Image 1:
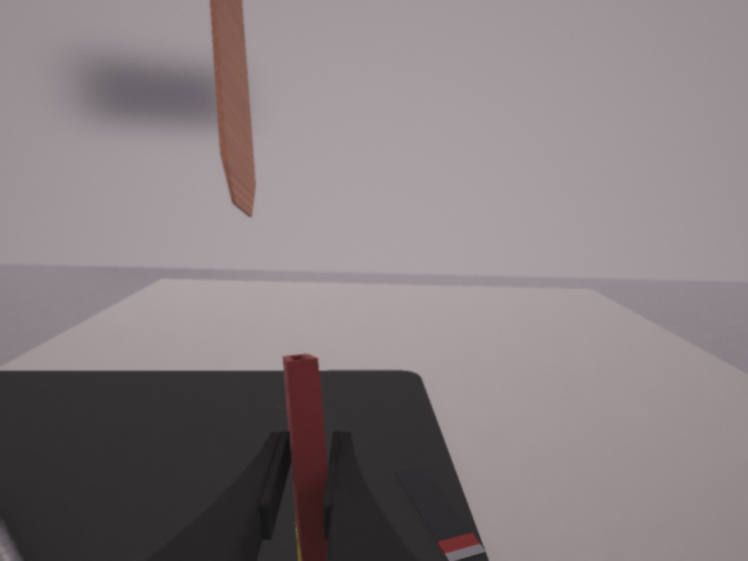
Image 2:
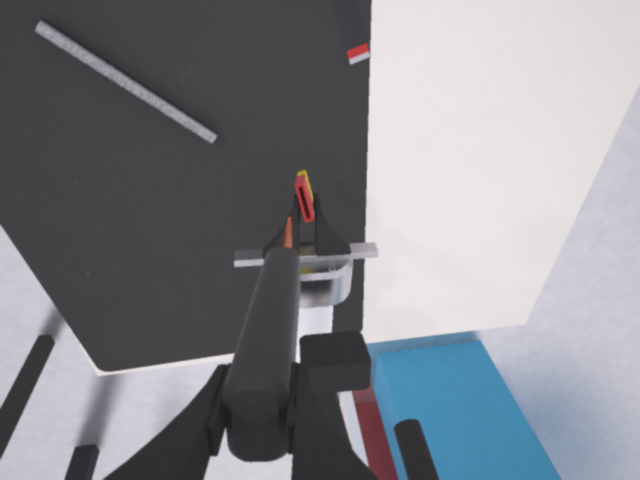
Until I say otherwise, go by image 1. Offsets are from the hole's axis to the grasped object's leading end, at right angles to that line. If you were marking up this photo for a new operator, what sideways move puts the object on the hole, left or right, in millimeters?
Right, 8.8 mm

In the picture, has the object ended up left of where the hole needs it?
Yes

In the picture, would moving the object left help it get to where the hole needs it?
No

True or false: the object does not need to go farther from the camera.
False
